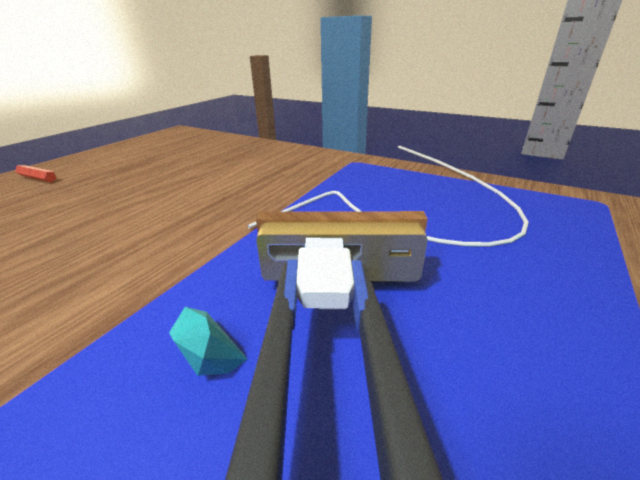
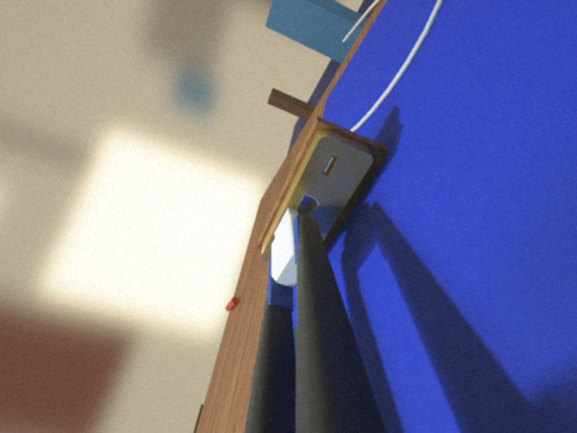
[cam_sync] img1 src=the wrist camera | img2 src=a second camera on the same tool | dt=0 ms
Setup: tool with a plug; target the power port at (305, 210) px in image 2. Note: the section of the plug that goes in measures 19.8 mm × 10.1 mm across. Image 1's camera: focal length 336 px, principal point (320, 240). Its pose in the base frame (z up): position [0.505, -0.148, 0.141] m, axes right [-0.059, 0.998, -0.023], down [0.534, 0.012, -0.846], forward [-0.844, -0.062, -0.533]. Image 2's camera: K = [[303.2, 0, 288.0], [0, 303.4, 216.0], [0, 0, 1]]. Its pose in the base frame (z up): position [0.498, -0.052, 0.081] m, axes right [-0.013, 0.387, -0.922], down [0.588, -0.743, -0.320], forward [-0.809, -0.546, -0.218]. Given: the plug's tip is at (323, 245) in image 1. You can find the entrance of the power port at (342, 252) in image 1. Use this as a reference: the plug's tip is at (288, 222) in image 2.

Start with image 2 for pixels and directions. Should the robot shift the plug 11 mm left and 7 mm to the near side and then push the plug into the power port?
Not yet. That move goes the wrong way. Swing the plug's tail end 3 degrees left, pivoting on its tip. Roll it 3 degrees counterclockwise, as seen from its tail end. Move the plug 11 mm right and 7 mm to the near side. Then guide it straight in.
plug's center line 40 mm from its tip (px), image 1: (325, 296)
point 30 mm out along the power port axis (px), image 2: (308, 242)
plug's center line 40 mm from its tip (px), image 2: (292, 267)
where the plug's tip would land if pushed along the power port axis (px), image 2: (288, 220)
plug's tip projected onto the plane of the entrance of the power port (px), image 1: (323, 242)

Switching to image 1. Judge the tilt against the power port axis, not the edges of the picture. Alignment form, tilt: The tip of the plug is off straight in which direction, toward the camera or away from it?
The tip is off straight by 2° toward the camera.

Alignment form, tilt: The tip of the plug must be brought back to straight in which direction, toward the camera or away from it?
The tip must be brought back 2° away from the camera.
